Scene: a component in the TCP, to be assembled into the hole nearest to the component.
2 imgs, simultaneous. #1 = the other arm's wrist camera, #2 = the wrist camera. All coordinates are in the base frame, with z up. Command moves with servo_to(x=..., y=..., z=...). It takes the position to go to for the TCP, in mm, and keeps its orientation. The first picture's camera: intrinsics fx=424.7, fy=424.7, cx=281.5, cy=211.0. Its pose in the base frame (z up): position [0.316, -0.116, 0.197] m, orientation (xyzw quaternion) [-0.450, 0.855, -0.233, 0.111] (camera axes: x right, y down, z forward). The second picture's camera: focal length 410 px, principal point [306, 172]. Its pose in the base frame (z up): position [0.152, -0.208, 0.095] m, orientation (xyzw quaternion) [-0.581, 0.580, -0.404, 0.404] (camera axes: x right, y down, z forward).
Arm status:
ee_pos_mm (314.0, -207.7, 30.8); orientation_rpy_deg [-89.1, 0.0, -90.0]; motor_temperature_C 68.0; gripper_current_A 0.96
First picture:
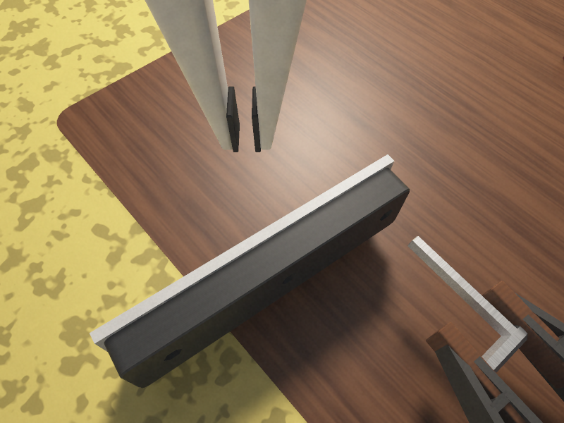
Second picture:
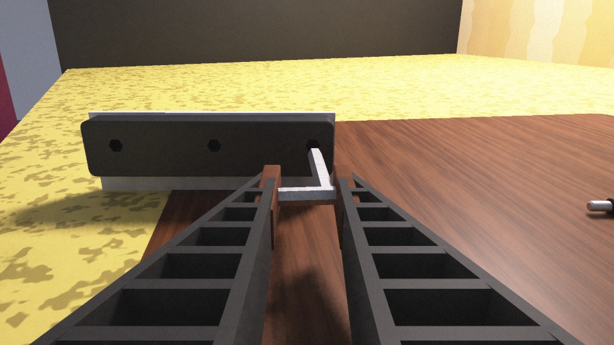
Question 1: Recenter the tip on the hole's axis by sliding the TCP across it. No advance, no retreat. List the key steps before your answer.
Now at (314.0, -207.7, 30.8)
Move by (0.0, 0.7, -0.6)
x: 314.0 + 0.0 = 314.0
y: -207.7 + 0.7 = -207.0
z: 30.8 - 0.6 = 30.2
Final answer: servo_to(x=314.0, y=-207.0, z=30.2)
